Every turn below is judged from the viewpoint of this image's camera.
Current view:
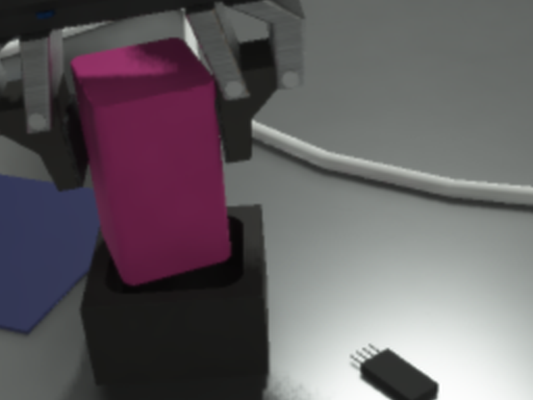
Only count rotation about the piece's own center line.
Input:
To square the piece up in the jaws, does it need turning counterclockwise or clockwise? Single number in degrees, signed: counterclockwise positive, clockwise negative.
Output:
-16.9
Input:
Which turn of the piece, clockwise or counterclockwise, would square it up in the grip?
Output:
clockwise
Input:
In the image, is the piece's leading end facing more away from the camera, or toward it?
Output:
away
